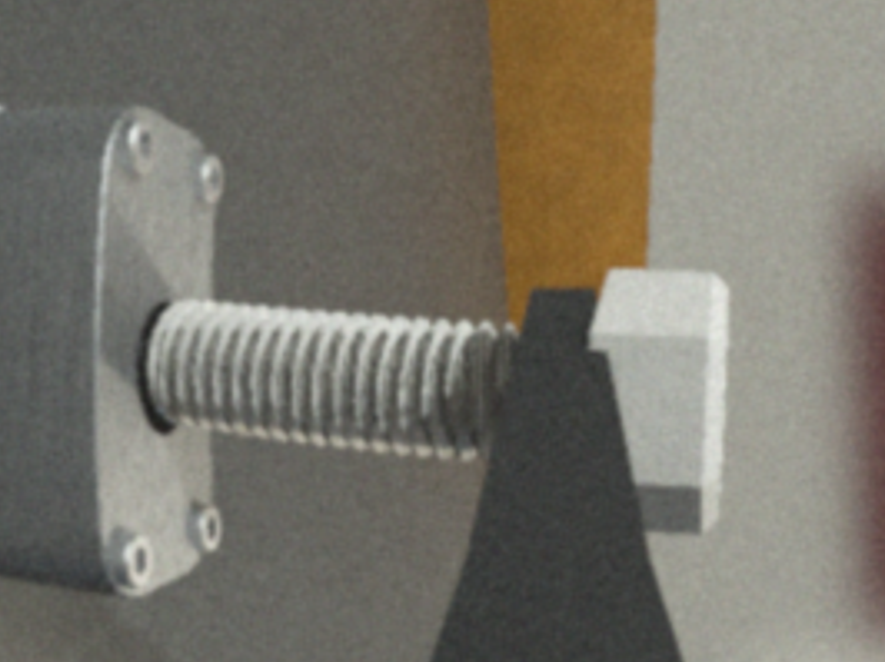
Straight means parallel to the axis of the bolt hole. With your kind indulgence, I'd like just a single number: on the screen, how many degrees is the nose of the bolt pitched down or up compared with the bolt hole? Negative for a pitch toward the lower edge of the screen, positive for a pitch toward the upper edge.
+4°

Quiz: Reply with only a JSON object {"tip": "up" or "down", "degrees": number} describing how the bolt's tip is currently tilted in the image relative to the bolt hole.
{"tip": "up", "degrees": 4}

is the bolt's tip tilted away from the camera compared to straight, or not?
yes

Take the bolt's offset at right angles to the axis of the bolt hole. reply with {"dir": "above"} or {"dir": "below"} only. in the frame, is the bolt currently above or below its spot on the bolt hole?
{"dir": "above"}
